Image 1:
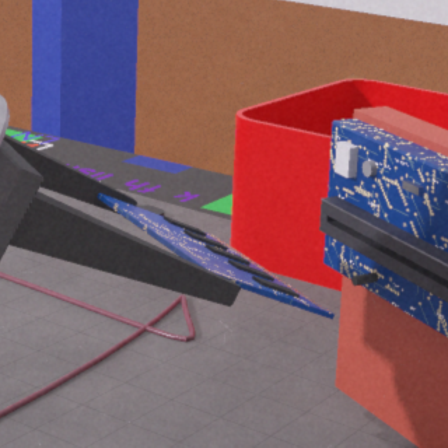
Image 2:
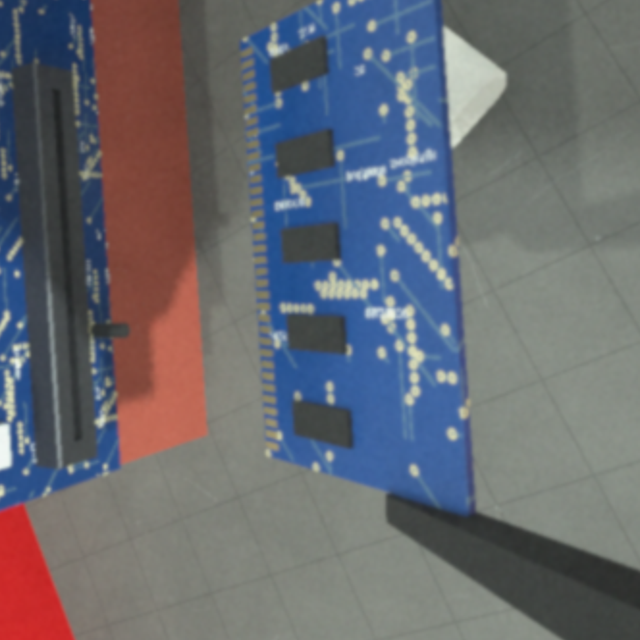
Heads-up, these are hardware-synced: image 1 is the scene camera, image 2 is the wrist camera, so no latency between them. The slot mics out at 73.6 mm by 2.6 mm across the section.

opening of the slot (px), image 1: [388, 252]
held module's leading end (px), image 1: [269, 274]
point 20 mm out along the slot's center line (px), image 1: [337, 261]
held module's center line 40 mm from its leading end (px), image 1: [162, 236]
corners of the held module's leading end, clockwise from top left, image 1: [216, 237], [332, 312], [330, 318], [214, 241]
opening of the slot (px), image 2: [67, 263]
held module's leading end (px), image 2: [256, 247]
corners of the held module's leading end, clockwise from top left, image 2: [239, 49], [247, 49], [273, 445], [265, 446]
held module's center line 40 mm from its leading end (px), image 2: [426, 231]
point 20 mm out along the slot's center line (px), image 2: [143, 257]
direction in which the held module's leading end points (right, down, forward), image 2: [-0.42, 0.04, 0.91]
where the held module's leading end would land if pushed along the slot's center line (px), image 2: [67, 262]
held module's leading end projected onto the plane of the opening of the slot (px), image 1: [388, 252]
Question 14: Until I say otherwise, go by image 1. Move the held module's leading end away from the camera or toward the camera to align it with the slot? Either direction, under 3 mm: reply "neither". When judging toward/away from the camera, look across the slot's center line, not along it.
neither
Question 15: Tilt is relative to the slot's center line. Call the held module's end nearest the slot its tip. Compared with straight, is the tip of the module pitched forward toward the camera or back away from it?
The tip is pitched back away from the camera.
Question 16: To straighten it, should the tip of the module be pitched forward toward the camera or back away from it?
The tip should be pitched forward toward the camera.
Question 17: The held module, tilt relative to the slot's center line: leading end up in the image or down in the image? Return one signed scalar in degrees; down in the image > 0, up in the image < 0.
24
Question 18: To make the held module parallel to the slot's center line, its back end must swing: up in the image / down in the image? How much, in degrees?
down, 24°
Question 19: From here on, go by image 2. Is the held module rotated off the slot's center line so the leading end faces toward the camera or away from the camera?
away
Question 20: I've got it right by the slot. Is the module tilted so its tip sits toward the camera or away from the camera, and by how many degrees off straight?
Tip away from the camera, 26°
